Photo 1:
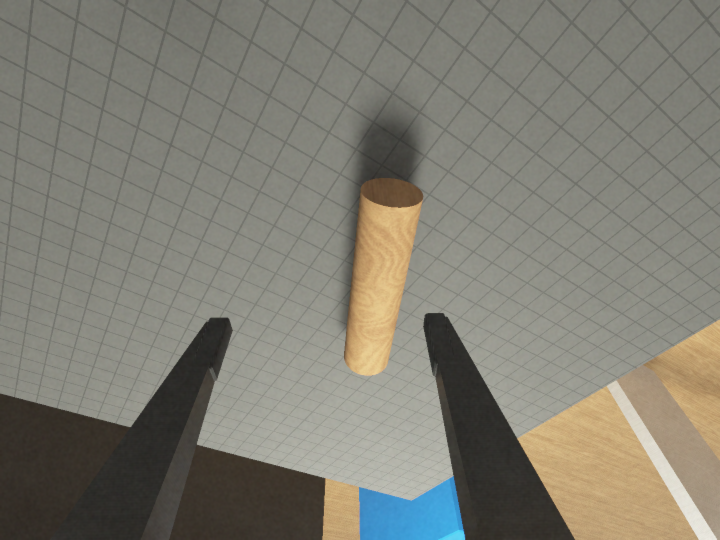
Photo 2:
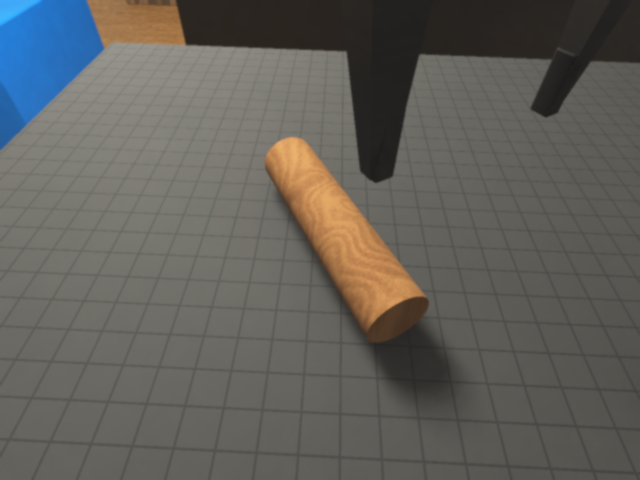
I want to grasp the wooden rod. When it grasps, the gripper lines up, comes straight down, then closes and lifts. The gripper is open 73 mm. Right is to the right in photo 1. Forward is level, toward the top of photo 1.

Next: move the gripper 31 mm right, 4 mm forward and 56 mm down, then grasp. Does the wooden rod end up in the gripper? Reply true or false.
false

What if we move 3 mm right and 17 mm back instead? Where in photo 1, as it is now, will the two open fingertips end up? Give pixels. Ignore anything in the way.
[246, 353] and [425, 349]

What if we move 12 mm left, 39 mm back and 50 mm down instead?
[247, 306] and [381, 303]

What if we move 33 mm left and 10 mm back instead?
[152, 342] and [337, 338]

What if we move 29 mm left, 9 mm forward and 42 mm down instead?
[185, 242] and [348, 239]

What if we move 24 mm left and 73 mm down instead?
[219, 222] and [358, 219]

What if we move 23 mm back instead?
[242, 361] and [418, 358]

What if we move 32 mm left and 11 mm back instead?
[157, 344] and [341, 341]

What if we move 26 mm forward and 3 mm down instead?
[217, 266] and [430, 262]
